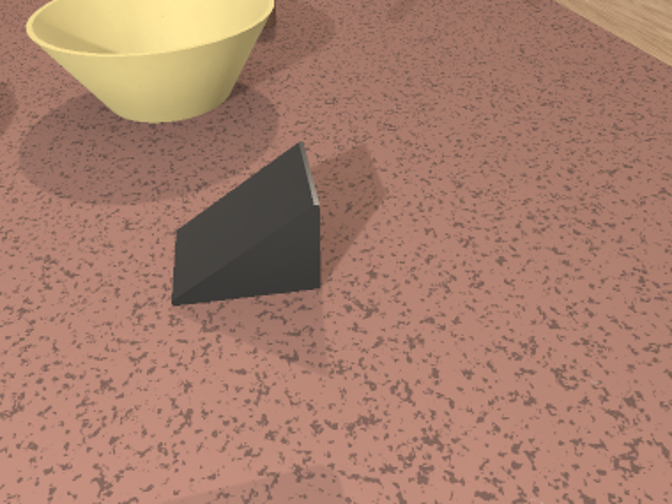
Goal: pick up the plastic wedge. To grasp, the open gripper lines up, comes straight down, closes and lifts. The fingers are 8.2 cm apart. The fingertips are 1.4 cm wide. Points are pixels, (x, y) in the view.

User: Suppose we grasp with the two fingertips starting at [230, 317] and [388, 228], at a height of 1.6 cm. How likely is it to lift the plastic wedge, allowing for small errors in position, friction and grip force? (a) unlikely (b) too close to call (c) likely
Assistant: a
